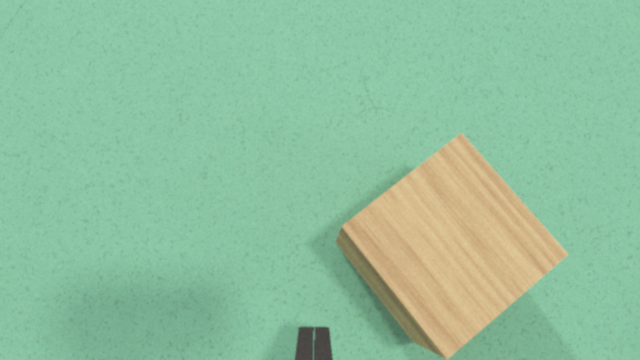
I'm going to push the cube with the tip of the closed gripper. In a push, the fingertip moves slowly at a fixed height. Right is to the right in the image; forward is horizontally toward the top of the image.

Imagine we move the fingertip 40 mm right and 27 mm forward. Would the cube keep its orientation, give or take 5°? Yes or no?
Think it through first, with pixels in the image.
The push goes from [314, 334] to [426, 253].
In the image, it goes mostly right.
The center of mass is at [435, 247].
The push's line passes through the center of mass.
Pushing right, through the center of mass, slides it with almost no turn.
Answer: Yes

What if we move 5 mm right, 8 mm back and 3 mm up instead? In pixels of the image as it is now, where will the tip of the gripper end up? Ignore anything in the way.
[327, 359]
